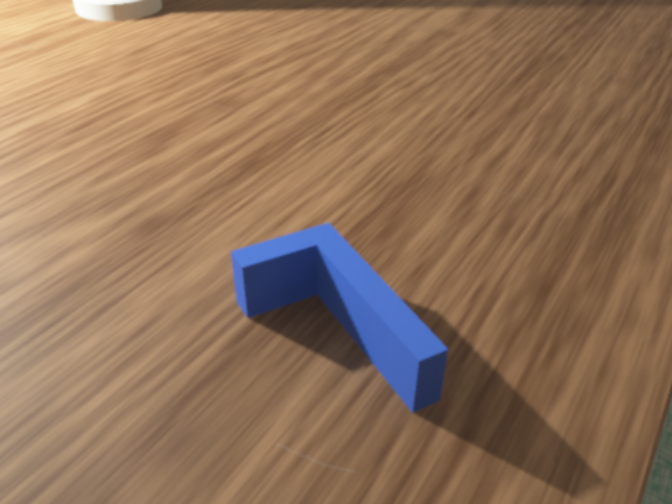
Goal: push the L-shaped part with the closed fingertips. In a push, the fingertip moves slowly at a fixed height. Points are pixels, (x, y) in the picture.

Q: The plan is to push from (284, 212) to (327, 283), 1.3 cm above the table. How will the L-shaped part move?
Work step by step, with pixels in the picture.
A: In the picture, it goes mostly down.
The center of mass is at (341, 299). Projected to the push's height, it's at (341, 304).
The push's line passes through the center of mass.
Pushing down, through the center of mass, slides it with almost no turn.
Answer: It slides along with almost no turn.
